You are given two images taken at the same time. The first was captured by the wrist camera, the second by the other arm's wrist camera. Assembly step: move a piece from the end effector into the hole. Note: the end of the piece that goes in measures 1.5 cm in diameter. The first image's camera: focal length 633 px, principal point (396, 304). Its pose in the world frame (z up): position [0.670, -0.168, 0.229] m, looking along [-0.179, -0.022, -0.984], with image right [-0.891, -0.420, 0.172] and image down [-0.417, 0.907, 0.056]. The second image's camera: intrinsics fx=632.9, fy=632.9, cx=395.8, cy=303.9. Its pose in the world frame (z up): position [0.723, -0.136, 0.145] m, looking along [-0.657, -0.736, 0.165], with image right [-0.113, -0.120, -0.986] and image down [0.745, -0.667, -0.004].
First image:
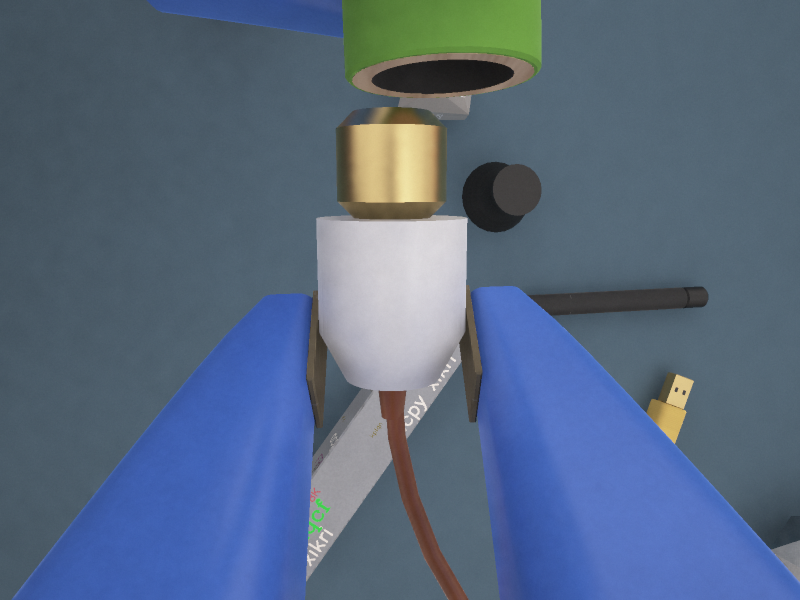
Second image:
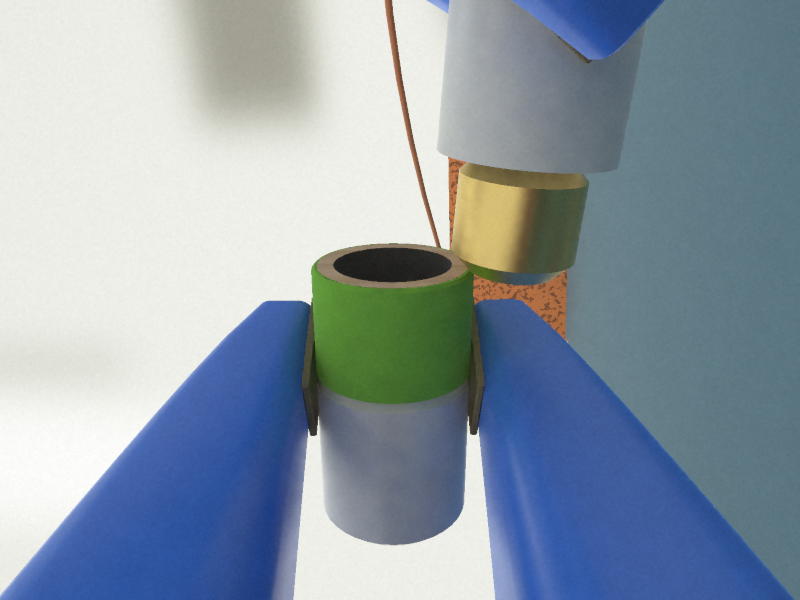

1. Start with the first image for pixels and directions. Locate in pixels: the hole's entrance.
(442, 78)
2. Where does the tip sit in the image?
(391, 112)
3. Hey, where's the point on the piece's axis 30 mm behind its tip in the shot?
(392, 331)
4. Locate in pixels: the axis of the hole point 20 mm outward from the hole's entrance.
(446, 259)
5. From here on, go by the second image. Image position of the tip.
(509, 270)
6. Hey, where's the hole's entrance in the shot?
(392, 263)
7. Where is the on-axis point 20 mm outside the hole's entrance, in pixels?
(391, 105)
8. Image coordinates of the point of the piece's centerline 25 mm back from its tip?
(540, 53)
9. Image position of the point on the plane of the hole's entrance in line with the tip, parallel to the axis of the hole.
(509, 276)
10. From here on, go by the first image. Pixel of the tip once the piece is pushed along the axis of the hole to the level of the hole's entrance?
(391, 105)
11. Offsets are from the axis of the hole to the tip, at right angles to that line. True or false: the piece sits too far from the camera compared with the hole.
True
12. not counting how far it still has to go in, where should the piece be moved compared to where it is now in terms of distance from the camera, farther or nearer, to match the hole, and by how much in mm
nearer, 14 mm
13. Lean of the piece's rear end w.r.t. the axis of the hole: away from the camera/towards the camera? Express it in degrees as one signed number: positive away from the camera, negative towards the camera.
+3.7
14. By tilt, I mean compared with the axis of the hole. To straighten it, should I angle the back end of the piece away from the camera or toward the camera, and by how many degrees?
Toward the camera, 3.7 degrees
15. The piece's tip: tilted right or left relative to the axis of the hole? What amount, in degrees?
Right, 2.0 deg
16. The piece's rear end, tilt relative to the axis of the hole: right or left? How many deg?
Left, 2.0 deg
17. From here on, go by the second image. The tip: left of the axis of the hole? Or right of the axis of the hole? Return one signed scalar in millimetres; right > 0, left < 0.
+15
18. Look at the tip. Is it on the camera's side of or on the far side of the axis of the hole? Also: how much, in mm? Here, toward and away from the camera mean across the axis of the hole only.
Camera's side, 4 mm
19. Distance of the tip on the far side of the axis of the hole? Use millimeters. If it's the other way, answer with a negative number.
-4
